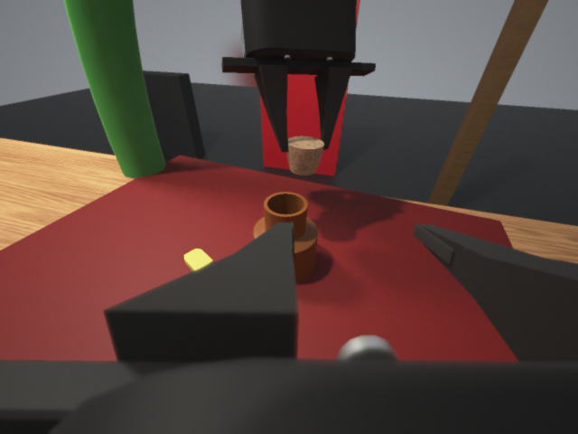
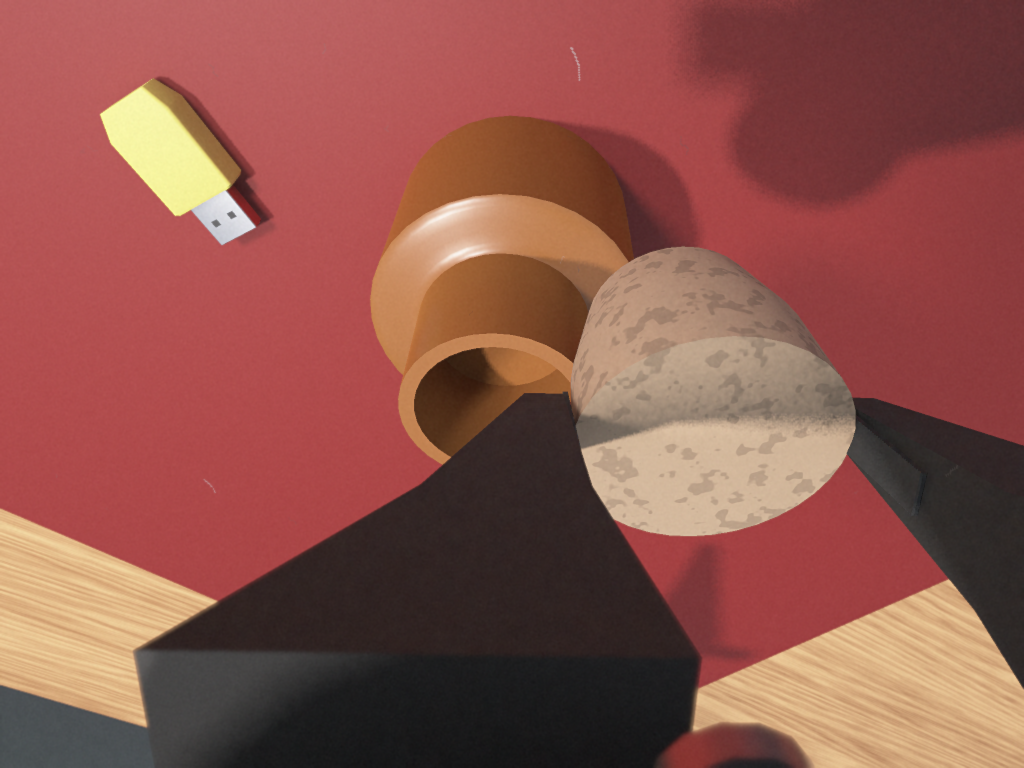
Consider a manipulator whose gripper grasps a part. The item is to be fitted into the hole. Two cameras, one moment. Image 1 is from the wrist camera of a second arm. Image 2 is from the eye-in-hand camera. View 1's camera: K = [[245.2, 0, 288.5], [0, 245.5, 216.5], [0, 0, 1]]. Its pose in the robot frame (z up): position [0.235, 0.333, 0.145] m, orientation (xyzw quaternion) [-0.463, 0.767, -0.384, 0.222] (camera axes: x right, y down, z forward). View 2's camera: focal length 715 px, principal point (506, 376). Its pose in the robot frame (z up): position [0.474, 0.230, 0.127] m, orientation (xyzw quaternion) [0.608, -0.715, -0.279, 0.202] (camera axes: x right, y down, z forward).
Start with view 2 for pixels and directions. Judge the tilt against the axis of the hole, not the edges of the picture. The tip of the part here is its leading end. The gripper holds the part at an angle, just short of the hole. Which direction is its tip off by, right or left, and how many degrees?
Left, 3 degrees
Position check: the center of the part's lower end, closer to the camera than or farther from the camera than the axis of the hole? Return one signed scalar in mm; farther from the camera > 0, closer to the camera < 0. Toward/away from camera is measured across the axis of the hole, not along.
-28.6
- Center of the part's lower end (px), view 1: (303, 169)
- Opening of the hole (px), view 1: (285, 203)
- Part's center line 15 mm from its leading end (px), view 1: (304, 153)
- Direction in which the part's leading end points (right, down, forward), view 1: [-0.05, 0.81, 0.59]
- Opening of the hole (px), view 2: (496, 412)
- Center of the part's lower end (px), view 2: (671, 321)
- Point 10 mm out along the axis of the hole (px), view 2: (492, 451)
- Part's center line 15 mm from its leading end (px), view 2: (692, 389)
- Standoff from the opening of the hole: 12.7 mm
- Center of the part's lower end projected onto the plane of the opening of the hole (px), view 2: (661, 274)
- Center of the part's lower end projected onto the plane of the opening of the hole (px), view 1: (302, 181)
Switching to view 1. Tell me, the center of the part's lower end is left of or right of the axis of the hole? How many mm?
14.1 mm right
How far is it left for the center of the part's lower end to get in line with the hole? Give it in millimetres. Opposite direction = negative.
+14.1
